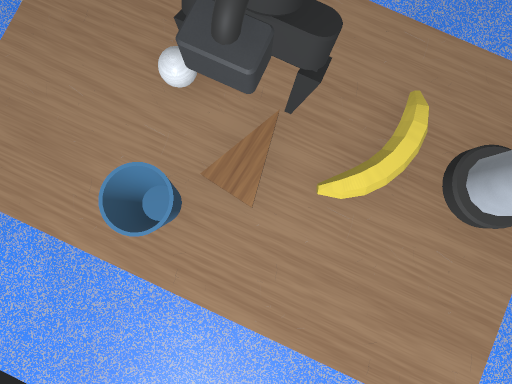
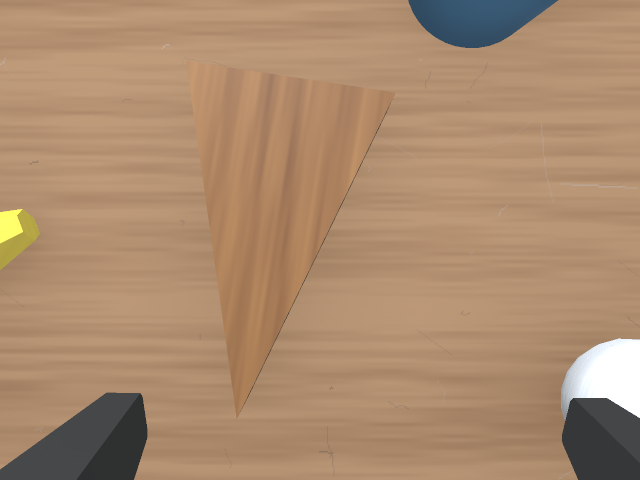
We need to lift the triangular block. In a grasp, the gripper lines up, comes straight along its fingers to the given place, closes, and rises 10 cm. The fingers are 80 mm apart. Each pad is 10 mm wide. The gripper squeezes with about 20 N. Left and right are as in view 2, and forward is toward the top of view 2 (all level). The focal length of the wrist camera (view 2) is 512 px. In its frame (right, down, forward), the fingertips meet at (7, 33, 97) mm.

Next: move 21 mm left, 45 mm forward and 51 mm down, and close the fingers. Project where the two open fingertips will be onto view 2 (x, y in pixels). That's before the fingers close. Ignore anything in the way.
(134, 206) and (406, 209)

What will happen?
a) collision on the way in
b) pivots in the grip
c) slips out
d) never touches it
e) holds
d
